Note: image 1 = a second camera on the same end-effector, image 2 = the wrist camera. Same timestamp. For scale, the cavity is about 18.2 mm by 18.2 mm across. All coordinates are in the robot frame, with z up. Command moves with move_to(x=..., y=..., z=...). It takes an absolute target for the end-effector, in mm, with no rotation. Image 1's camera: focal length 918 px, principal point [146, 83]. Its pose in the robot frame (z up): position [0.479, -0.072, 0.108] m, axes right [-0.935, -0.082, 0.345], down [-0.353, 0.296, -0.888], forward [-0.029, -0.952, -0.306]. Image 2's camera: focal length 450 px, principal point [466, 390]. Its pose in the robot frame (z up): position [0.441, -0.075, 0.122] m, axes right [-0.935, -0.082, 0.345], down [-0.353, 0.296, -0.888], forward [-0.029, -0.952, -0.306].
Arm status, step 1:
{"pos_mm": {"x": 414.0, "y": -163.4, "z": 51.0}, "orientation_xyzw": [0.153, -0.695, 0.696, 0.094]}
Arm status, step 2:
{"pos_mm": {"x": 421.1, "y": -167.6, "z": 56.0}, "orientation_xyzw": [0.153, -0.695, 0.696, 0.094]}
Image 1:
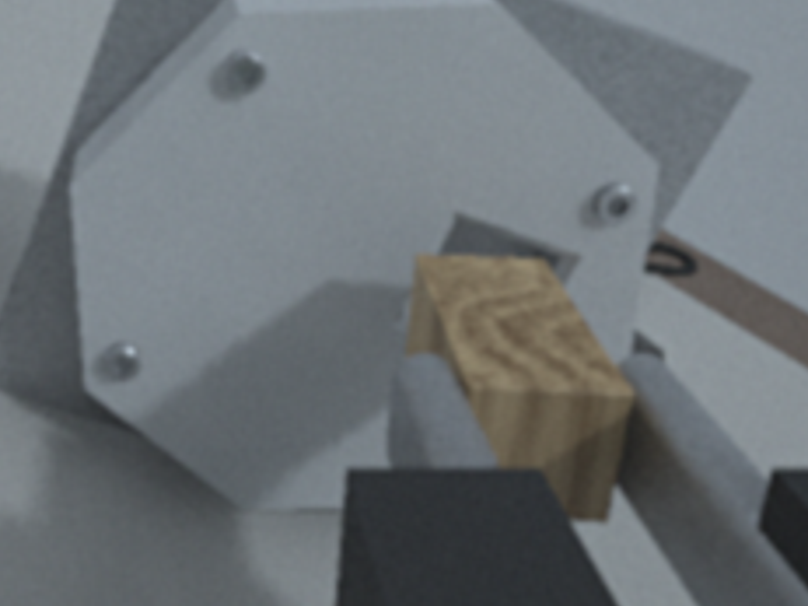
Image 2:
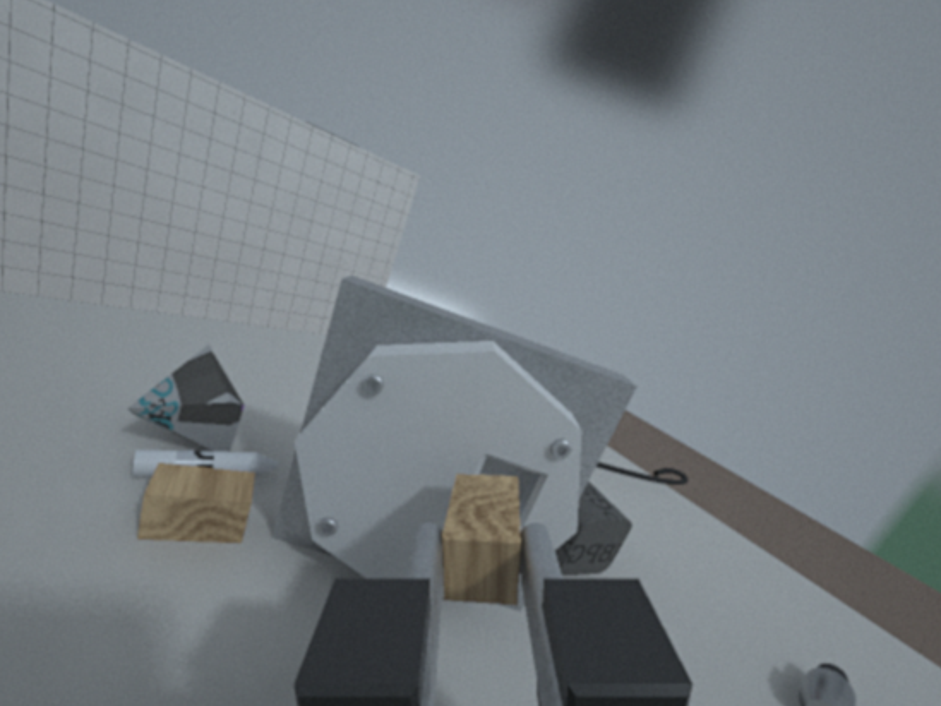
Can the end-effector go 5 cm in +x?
move_to(x=471.1, y=-167.6, z=56.0)

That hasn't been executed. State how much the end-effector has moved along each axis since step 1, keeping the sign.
{"x": 7.1, "y": -4.2, "z": 5.0}

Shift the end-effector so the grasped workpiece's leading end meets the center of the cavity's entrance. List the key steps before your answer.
Now at {"x": 421.1, "y": -167.6, "z": 56.0}
Move by {"x": -5.6, "y": -10.2, "z": -0.8}
x: 421.1 - 5.6 = 415.5
y: -167.6 - 10.2 = -177.8
z: 56.0 - 0.8 = 55.2
Answer: move_to(x=415.5, y=-177.8, z=55.2)
